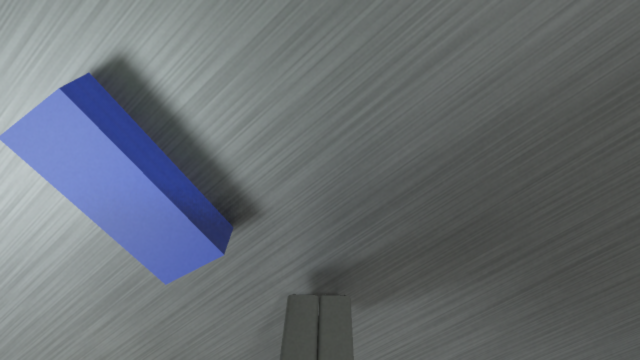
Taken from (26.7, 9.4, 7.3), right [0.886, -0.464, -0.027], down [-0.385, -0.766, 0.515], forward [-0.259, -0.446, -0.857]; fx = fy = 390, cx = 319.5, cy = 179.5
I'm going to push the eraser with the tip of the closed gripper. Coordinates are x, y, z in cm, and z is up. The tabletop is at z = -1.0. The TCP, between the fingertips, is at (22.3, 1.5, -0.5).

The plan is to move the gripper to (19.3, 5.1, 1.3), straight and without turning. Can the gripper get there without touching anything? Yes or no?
Yes

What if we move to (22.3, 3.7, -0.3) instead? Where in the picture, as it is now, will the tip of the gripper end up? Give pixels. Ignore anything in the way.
(278, 260)
